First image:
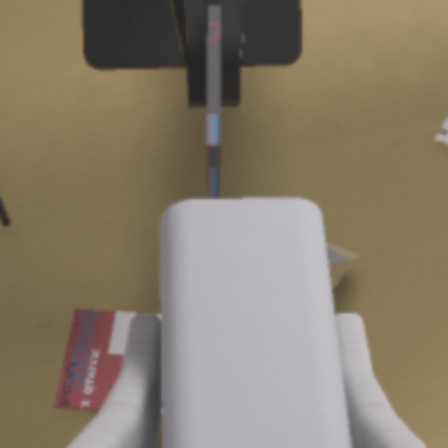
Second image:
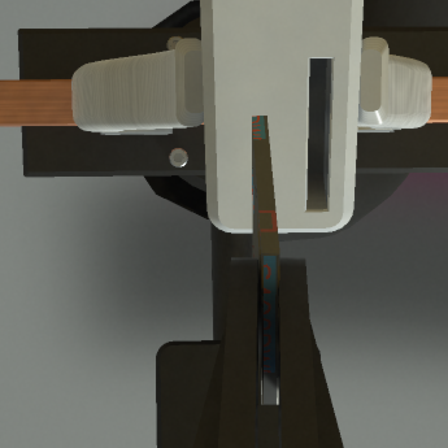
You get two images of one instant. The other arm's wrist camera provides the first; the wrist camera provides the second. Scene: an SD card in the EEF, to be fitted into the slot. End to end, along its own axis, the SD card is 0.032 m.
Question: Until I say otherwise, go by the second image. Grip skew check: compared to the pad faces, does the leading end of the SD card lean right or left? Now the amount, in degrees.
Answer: left, 3°
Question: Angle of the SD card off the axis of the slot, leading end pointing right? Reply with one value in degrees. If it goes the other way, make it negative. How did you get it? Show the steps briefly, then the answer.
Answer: Leading end at (259, 189)
30 mm back along its center line: (269, 323)
If it were straight, that would be at (261, 306)
The difference has a component of 7.0 px right
At about 8.15 px/mm, that's 7.0 / 8.15 = 0.9 mm
Its back end leans asin(0.9 / 30) = 2° that way, so its leading end points left
So: -2
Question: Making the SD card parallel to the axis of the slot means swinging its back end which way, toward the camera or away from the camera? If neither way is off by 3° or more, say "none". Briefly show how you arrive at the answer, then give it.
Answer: Leading end at (259, 189)
30 mm back along its center line: (269, 323)
If it were straight, that would be at (261, 306)
The difference has a component of 17.6 px away from the camera
At about 6.76 px/mm, that's 17.6 / 6.76 = 2.6 mm
Its back end leans asin(2.6 / 30) = 5° that way, so its leading end points toward the camera
So: toward
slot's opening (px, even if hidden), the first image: (276, 267)
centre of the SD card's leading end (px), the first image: (213, 193)
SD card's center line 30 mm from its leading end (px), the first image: (213, 61)
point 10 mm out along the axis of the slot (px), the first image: (271, 219)
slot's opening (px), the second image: (318, 137)
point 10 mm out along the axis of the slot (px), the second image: (322, 168)
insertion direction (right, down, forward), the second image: [0.00, -0.58, 0.81]
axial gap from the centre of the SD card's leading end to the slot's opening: 15.8 mm
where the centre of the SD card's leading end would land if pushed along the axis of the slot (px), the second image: (258, 140)
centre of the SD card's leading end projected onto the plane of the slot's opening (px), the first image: (216, 268)
